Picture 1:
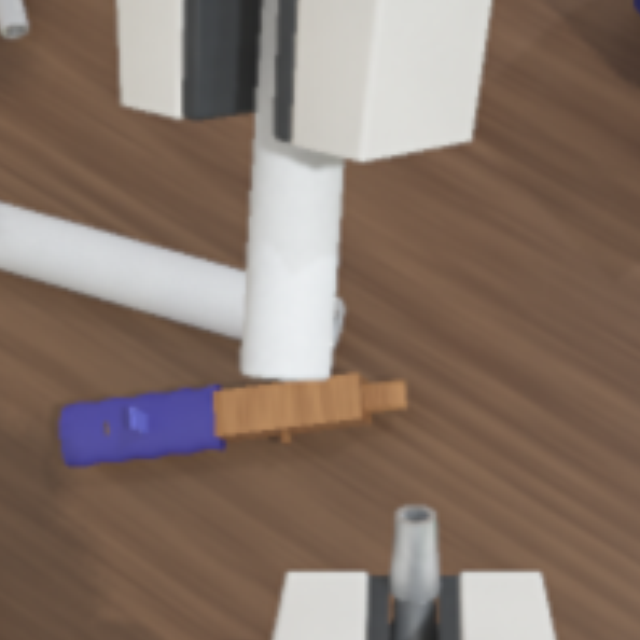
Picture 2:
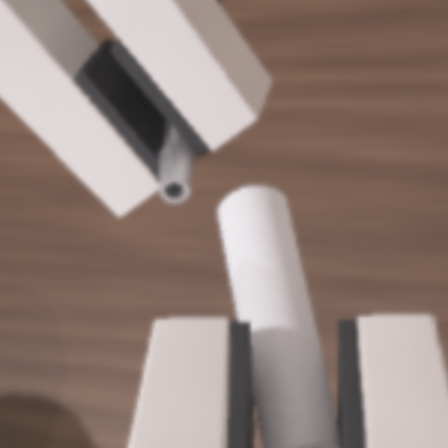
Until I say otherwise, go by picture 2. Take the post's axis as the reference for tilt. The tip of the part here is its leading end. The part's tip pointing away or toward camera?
toward
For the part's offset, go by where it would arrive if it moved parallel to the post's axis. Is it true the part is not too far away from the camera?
Yes
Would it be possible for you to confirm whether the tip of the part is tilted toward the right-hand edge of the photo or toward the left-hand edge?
It is tilted toward the left-hand edge.
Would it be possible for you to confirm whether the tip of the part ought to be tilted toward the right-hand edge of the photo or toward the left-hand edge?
It ought to be tilted toward the right-hand edge.
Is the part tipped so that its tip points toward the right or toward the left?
Its tip points toward the left.
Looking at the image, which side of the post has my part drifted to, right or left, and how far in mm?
Right, 8.5 mm
